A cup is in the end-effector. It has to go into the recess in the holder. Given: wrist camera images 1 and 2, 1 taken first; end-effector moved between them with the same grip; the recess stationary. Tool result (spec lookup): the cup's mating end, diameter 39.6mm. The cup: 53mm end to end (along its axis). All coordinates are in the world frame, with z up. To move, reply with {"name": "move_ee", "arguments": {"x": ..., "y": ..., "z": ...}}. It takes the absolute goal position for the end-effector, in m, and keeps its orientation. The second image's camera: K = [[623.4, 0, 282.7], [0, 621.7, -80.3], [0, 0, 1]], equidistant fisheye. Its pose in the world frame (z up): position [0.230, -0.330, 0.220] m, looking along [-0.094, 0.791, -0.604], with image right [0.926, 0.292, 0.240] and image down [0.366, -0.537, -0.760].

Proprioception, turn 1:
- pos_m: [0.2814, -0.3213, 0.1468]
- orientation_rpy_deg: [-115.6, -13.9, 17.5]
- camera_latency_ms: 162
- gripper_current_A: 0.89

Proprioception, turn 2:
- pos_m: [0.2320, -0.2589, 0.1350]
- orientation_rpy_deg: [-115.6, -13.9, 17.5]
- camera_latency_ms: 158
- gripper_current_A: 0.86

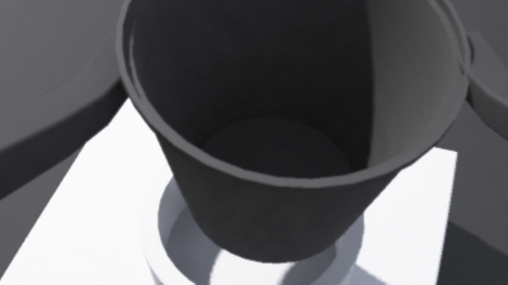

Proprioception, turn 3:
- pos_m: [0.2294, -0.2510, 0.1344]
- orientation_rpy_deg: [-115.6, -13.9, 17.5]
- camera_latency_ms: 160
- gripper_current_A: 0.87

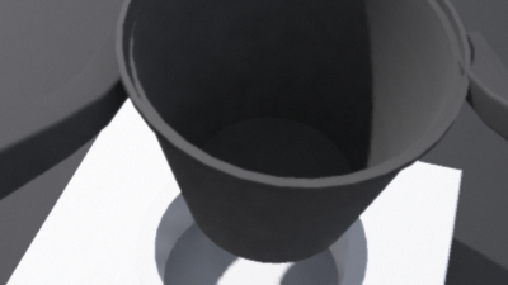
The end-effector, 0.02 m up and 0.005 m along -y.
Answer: {"name": "move_ee", "arguments": {"x": 0.2294, "y": -0.2560, "z": 0.1544}}
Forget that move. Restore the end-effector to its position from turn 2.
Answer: {"name": "move_ee", "arguments": {"x": 0.2320, "y": -0.2589, "z": 0.1350}}
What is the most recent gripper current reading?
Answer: 0.87 A
